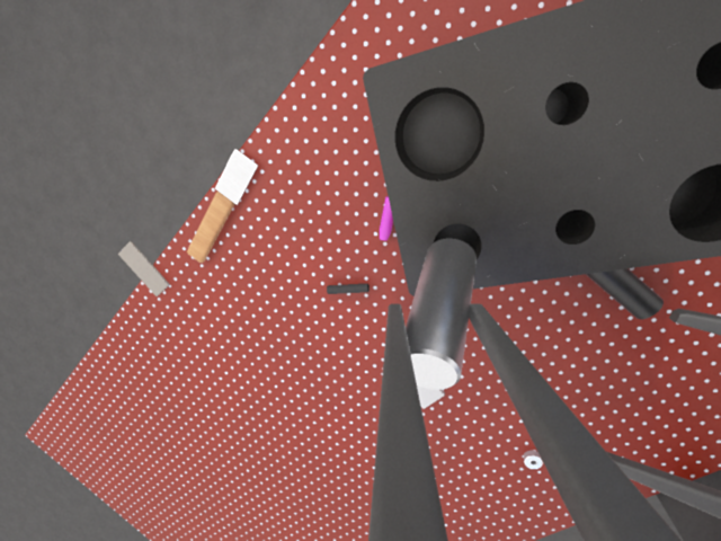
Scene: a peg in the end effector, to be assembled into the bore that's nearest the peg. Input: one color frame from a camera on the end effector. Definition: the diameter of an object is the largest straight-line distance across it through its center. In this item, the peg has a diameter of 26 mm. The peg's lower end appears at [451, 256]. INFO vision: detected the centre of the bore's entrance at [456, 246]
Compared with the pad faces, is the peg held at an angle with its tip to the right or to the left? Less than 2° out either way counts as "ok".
right
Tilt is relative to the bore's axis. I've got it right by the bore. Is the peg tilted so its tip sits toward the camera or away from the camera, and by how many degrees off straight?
Tip toward the camera, 21.0°
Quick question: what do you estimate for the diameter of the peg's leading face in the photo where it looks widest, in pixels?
45 px
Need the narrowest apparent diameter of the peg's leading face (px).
34 px
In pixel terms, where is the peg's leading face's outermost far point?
[452, 273]
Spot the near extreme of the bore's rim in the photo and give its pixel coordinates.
[457, 223]
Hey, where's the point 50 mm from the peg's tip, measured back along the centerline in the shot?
[436, 328]
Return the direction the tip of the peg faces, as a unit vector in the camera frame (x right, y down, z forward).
[0.29, -0.66, 0.69]
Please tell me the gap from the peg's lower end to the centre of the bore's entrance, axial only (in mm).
19 mm
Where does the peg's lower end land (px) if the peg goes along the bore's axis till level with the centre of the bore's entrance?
[451, 246]
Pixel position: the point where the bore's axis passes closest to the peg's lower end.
[457, 256]
